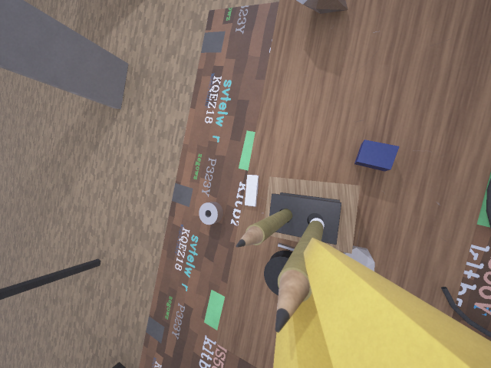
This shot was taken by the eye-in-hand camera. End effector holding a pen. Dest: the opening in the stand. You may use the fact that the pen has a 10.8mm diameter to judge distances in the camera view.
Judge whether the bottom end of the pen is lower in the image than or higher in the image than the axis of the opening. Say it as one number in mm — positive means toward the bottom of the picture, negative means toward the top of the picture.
2.7
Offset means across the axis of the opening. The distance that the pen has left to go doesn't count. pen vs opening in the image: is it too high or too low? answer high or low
low
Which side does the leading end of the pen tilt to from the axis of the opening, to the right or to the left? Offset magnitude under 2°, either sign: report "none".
none
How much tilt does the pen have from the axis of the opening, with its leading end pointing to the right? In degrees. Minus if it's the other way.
0
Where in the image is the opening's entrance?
(315, 220)
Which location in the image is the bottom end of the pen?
(317, 224)
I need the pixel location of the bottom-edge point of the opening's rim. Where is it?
(315, 228)
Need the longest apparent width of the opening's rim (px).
16 px
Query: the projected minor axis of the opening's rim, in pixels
15 px
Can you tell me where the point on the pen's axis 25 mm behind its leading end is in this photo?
(314, 230)
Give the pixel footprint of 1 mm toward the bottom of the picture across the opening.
1.2
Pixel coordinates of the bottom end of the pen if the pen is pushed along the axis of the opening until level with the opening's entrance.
(317, 224)
